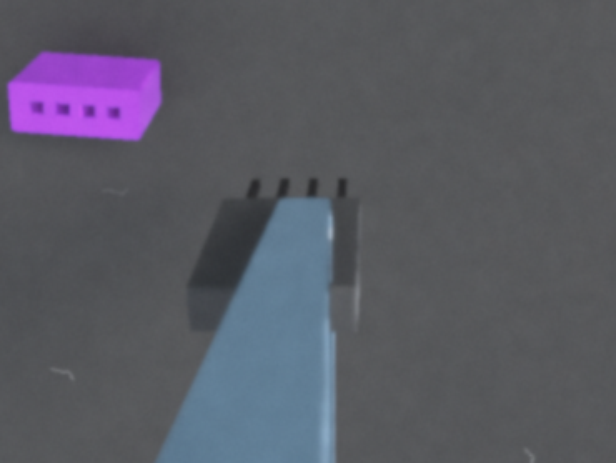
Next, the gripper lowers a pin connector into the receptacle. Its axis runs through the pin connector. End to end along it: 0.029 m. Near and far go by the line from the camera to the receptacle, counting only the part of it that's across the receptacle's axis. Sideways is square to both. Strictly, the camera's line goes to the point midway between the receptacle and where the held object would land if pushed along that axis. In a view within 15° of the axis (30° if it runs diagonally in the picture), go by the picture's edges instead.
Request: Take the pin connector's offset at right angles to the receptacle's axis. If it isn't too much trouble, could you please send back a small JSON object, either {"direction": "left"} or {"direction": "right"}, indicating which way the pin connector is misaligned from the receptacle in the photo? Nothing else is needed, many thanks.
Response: {"direction": "right"}

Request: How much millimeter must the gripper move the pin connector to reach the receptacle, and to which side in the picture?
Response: 29.7 mm to the left

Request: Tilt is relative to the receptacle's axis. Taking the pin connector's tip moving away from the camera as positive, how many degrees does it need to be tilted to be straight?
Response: -5°

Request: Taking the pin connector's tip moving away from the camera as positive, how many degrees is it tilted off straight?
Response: 5°

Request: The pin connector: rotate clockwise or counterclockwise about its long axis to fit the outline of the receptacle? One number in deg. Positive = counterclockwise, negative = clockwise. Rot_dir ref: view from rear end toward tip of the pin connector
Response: -5

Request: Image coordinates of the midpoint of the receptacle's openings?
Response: (74, 111)

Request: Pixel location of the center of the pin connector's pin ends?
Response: (299, 182)

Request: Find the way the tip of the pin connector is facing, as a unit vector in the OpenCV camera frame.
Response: [0.04, -0.23, 0.97]

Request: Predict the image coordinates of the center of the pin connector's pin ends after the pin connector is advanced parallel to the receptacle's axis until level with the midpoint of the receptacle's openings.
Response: (307, 134)
